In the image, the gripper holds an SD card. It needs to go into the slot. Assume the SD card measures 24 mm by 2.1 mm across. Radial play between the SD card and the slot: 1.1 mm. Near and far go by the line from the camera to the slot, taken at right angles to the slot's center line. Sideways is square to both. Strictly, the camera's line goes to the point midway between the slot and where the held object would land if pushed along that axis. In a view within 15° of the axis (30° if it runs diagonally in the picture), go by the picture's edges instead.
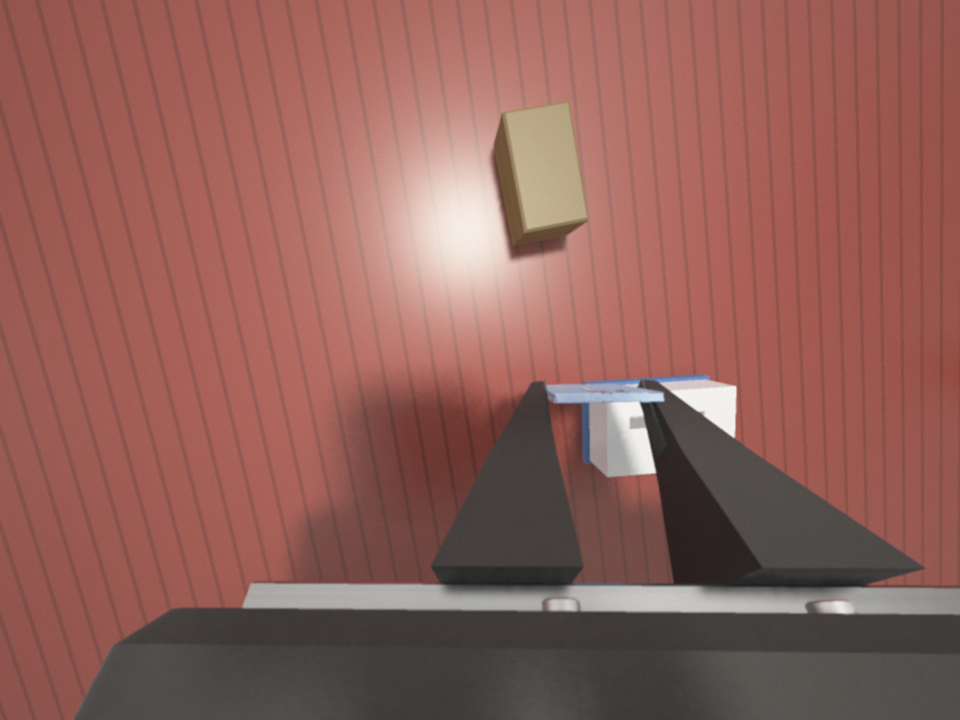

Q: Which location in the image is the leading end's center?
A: (576, 387)

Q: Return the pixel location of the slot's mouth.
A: (668, 420)

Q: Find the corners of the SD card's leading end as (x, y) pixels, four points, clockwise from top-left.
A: (536, 384), (615, 384), (615, 390), (536, 391)

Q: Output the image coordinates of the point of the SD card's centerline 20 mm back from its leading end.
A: (593, 393)

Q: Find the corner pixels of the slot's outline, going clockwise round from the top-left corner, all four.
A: (630, 417), (705, 411), (704, 424), (630, 429)

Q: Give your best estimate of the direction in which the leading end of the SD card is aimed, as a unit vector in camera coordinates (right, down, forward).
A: [0.03, 0.01, 1.00]

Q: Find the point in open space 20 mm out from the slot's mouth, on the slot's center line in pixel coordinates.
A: (710, 439)

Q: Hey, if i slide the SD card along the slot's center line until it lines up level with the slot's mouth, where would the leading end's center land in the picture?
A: (570, 385)

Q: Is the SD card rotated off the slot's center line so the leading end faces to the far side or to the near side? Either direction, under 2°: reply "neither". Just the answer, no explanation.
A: far side

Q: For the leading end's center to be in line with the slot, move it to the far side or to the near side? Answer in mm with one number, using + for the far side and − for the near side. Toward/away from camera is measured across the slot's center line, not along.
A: 36

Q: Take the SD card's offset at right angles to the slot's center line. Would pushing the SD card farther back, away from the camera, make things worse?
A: No

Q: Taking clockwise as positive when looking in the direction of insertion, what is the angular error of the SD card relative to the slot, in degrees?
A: 2°

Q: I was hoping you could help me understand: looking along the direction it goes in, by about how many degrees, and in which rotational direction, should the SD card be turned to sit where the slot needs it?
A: 2° counterclockwise

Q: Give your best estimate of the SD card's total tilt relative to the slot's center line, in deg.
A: 10
